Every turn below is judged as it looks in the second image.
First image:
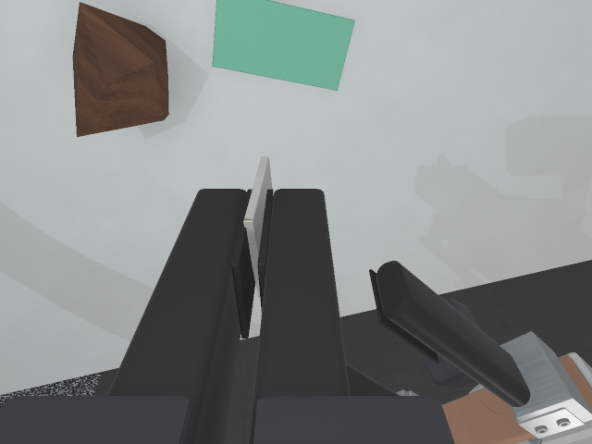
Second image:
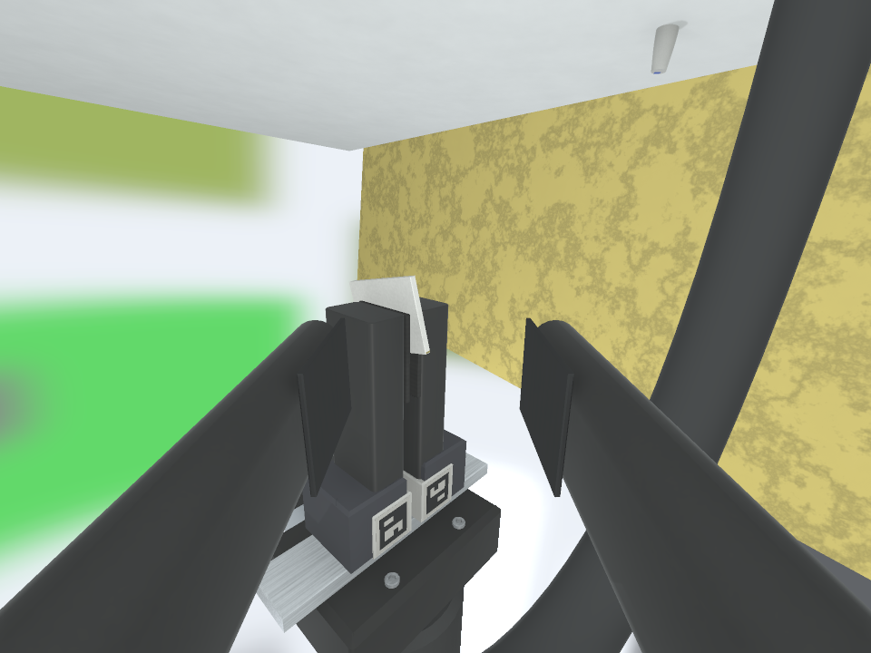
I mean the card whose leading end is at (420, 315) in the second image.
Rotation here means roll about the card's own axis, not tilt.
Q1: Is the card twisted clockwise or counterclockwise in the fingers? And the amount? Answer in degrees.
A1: Counterclockwise, 6 degrees
